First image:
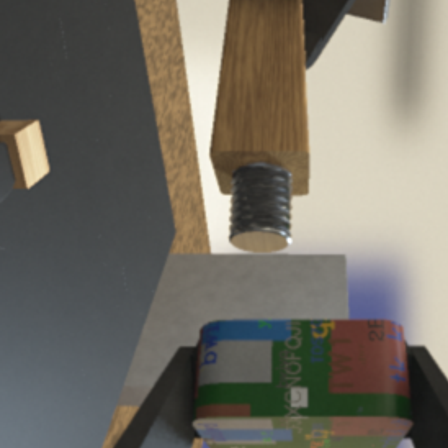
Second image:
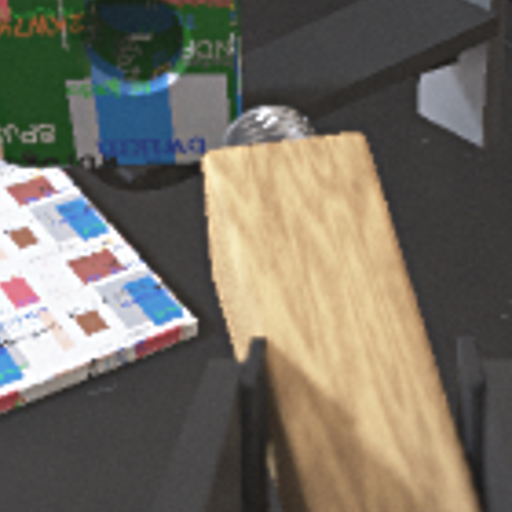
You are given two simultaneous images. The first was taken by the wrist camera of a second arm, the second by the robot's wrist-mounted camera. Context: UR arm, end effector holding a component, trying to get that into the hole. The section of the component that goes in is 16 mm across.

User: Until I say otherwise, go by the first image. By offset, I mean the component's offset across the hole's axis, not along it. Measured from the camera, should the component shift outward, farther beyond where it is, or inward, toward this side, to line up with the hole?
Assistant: Outward

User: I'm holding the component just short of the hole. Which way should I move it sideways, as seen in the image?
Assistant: Right.

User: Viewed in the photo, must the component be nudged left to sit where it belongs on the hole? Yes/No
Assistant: No

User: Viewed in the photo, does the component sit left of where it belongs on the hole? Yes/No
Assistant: Yes

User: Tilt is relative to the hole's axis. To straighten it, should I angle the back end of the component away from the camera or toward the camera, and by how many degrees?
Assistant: Away from the camera, 9 degrees
